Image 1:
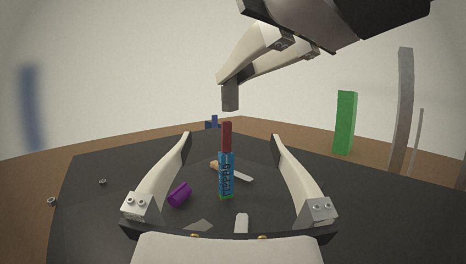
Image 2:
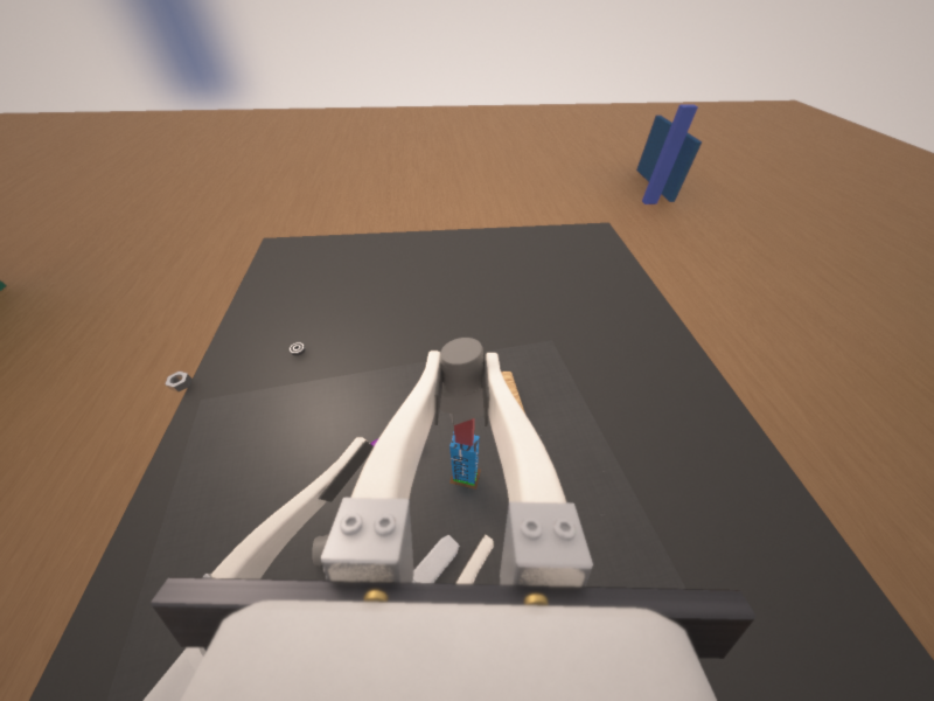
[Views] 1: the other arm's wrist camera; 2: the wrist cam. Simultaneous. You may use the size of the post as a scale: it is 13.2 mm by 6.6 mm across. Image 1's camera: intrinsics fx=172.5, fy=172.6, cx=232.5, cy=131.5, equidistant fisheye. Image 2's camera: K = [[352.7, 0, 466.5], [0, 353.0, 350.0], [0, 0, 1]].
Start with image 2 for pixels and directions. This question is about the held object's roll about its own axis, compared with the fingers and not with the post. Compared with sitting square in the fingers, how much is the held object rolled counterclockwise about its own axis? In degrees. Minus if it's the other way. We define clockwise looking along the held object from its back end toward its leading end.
21.3
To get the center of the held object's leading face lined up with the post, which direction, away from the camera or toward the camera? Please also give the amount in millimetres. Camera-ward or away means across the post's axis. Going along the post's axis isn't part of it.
7 mm away
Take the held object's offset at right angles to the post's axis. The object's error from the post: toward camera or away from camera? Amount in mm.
Toward camera, 7 mm.
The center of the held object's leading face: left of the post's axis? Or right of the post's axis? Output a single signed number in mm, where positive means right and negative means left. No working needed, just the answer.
1
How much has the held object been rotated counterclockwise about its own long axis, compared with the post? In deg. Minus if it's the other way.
33.5
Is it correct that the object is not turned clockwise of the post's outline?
Yes
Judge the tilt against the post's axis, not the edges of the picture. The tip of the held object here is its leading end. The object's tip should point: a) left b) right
a
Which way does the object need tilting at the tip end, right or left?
Left
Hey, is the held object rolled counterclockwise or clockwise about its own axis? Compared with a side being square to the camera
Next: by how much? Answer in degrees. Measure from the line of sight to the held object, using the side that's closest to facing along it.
16.6° counterclockwise
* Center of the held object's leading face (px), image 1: (230, 110)
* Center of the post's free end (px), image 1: (226, 120)
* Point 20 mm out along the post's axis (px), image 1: (226, 106)
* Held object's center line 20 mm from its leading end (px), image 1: (230, 95)
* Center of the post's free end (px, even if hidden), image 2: (464, 412)
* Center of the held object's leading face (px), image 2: (465, 410)
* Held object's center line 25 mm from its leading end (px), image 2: (464, 388)
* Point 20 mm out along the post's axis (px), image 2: (463, 396)
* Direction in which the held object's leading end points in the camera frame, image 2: [0.03, 0.62, 0.79]
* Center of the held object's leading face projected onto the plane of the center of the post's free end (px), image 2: (465, 421)
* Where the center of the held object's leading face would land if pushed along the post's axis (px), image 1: (230, 121)
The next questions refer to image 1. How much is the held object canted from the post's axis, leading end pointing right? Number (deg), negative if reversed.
1.6
